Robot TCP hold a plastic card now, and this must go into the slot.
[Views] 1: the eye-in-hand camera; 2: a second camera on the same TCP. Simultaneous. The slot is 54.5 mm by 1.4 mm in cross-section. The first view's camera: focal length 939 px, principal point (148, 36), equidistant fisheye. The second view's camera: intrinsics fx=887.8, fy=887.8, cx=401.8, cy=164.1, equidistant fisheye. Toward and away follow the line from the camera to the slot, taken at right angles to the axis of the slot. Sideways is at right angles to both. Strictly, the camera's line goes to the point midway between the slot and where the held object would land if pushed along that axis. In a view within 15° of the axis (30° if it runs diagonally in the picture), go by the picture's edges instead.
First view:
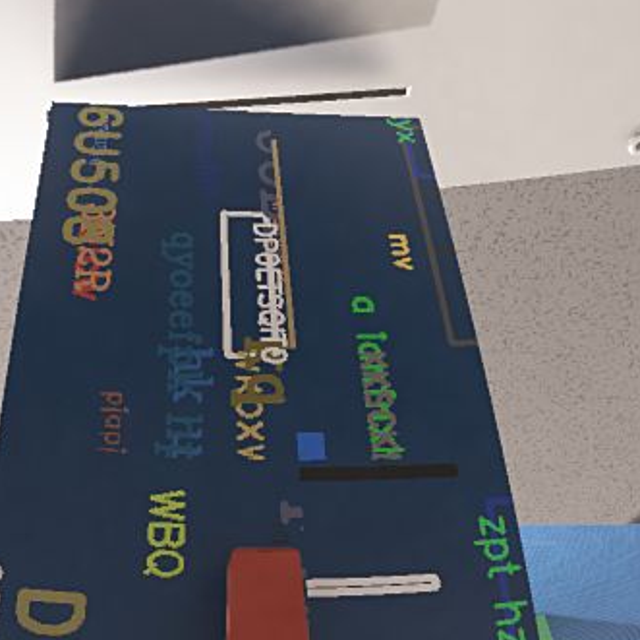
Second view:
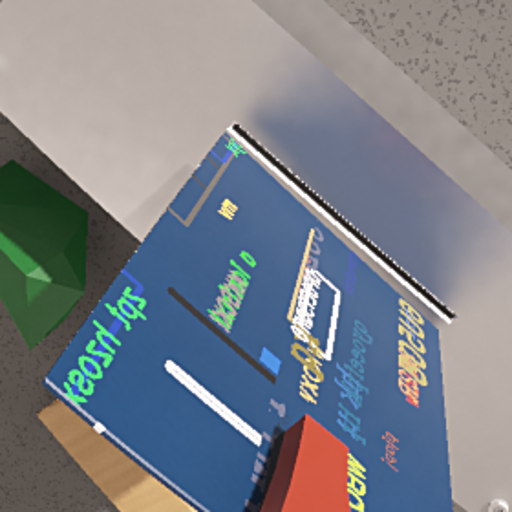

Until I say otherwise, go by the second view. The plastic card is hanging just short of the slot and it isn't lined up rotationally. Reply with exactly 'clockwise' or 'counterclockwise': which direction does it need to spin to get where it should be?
counterclockwise
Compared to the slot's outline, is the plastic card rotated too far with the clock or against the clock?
with
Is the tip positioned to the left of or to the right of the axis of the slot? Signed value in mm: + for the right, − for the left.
-0.7
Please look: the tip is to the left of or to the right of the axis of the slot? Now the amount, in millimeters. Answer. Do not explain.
0.7 mm left
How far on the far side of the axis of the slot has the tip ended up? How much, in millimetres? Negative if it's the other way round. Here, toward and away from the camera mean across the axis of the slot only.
1.3
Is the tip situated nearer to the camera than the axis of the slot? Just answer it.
no
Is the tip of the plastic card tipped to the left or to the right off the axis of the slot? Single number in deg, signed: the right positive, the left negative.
-6.4
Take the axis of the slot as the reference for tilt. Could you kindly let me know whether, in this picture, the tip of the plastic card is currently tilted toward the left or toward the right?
The tip is tilted toward the left.
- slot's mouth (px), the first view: (232, 105)
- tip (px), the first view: (238, 112)
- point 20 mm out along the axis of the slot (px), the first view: (252, 193)
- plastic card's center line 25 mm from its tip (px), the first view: (246, 242)
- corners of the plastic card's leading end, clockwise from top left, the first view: (61, 100), (410, 116), (409, 121), (61, 105)
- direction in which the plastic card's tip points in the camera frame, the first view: [0.03, -0.59, 0.81]
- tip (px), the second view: (333, 235)
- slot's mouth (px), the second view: (343, 224)
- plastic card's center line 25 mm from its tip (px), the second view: (321, 294)
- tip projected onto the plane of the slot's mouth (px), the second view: (337, 228)
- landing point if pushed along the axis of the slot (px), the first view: (235, 96)
